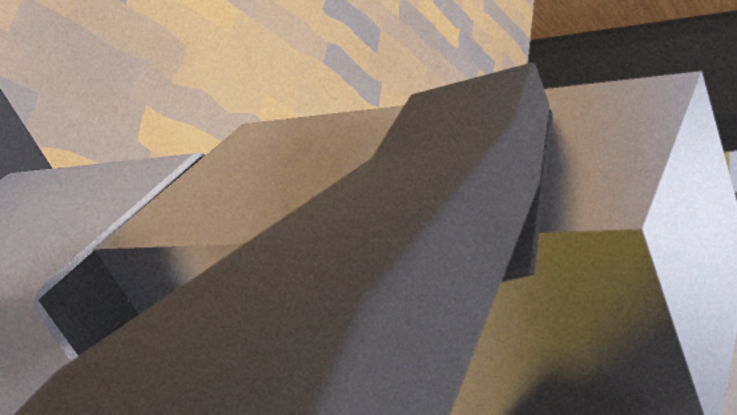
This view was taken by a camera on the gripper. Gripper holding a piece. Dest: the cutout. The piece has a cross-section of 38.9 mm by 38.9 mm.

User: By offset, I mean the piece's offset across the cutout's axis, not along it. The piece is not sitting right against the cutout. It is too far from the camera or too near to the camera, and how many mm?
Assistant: Too far from the camera, by 7.4 mm.
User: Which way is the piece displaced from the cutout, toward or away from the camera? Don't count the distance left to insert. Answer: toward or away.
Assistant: away
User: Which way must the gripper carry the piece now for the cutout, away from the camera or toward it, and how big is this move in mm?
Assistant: Toward the camera, 7.4 mm.
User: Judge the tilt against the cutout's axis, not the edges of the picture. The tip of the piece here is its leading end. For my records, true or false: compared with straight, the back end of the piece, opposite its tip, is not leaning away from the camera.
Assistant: True
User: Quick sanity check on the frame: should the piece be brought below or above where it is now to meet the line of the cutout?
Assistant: Below
